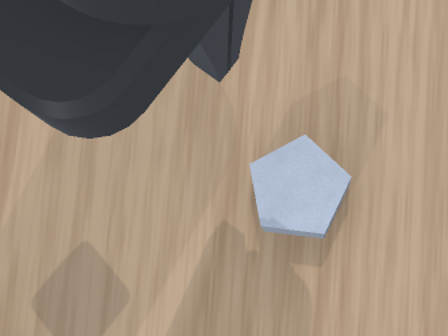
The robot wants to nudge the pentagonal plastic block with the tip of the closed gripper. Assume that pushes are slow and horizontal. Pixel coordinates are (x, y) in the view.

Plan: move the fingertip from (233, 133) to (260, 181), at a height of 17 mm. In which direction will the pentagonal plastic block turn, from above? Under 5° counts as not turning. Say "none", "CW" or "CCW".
CCW
